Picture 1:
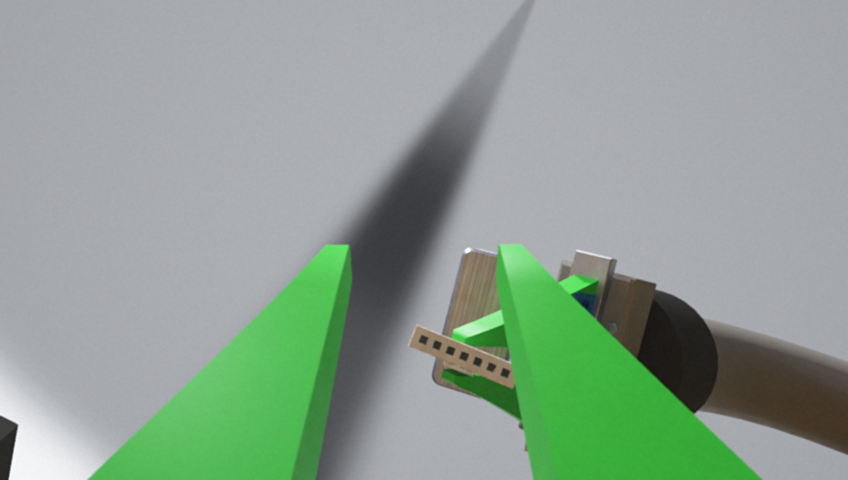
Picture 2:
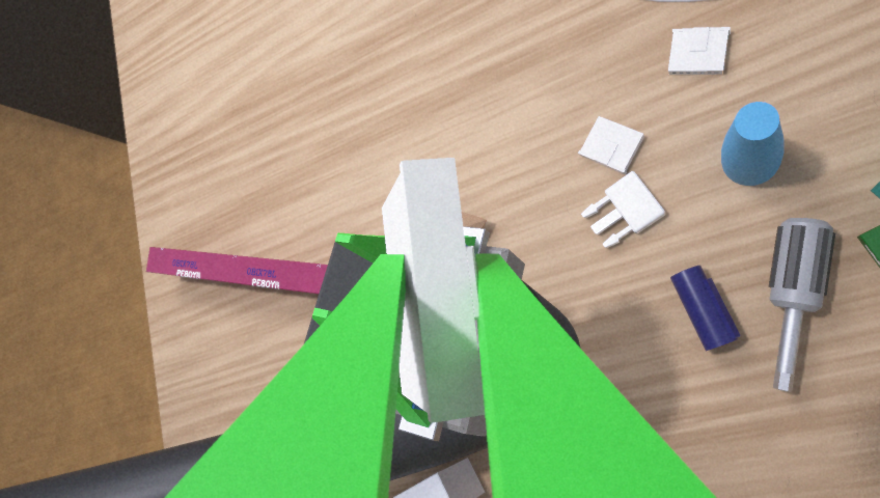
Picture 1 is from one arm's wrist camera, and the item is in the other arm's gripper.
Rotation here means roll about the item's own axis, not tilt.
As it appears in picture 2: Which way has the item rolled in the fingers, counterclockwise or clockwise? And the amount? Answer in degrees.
counterclockwise, 7°

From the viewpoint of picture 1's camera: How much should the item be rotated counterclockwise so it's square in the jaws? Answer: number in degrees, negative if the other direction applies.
7

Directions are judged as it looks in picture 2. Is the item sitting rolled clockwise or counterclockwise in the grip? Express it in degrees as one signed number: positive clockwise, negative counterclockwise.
-7

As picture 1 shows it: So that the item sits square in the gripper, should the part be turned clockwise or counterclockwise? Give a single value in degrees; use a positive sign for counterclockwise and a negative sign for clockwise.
7
